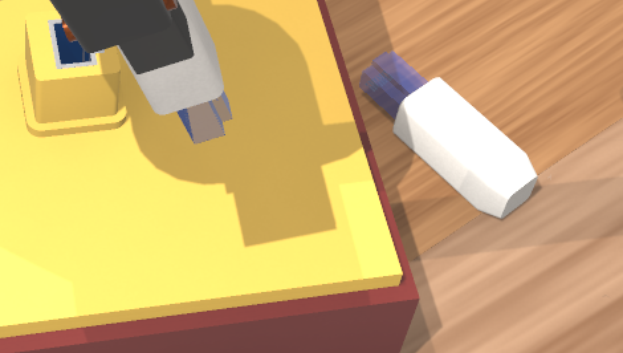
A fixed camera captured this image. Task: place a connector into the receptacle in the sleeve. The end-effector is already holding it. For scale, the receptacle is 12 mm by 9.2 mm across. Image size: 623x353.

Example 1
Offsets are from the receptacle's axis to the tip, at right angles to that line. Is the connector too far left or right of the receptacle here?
right

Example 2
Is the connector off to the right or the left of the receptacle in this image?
The right

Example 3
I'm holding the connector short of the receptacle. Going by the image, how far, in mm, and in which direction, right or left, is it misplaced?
30 mm, right

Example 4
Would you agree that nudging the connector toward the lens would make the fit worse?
Yes

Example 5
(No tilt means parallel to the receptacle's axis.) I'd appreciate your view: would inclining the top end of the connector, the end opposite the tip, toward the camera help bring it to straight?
No

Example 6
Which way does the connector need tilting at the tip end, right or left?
Left

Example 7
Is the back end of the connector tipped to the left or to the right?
left

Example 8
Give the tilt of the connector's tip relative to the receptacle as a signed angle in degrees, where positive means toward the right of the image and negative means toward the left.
+20.5°
